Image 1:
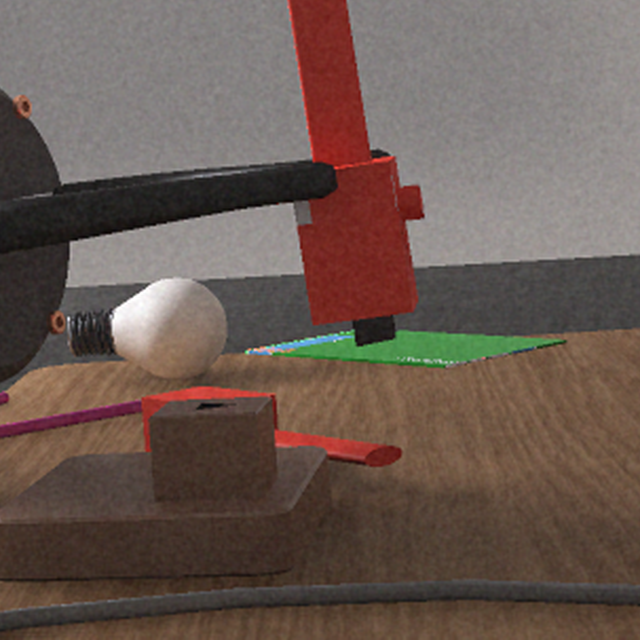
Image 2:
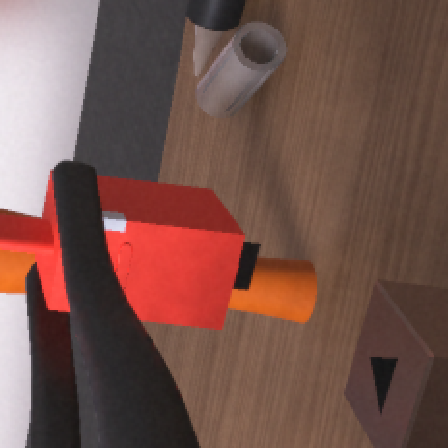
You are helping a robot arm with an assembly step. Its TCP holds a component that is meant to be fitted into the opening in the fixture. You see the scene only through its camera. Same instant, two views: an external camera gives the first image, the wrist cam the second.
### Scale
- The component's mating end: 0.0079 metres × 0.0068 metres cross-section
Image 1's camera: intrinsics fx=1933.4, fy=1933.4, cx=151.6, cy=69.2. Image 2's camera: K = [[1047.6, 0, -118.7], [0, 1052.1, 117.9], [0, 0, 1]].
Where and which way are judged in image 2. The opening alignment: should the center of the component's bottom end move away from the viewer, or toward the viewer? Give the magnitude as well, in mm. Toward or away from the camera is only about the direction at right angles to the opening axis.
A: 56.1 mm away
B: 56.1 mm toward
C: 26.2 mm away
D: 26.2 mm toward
D
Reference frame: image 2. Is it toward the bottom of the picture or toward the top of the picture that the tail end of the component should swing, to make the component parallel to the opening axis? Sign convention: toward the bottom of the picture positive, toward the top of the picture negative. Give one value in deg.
-1
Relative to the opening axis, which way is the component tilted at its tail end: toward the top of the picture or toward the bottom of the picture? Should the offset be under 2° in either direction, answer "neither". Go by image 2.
neither
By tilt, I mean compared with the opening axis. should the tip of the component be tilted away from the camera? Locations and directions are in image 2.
no
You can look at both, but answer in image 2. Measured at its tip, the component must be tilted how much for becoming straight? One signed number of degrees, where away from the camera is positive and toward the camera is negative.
-4°
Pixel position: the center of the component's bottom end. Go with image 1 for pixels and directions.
[371, 342]
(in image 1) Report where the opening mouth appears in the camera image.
[211, 406]
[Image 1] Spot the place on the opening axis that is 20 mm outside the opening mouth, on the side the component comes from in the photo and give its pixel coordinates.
[202, 294]
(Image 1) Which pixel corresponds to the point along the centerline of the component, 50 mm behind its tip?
[326, 60]
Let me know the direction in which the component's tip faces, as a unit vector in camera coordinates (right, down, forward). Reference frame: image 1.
[0.15, 0.99, -0.02]
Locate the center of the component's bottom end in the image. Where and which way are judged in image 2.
[250, 260]
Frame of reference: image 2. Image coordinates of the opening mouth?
[382, 376]
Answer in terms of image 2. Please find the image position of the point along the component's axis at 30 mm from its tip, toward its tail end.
[58, 238]
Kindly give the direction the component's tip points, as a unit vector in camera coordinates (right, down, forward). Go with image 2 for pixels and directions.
[0.99, 0.12, 0.02]
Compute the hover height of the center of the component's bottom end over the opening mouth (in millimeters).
10.0 mm
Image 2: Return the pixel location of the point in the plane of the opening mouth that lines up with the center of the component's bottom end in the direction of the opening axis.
[316, 269]
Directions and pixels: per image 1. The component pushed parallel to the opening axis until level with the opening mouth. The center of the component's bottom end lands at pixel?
[375, 399]
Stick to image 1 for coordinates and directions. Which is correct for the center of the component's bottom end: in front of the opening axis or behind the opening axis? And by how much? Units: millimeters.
In front, 4.7 mm
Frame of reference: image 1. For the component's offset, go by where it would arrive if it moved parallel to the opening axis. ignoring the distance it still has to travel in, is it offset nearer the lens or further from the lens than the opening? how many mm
nearer the lens, 4.7 mm
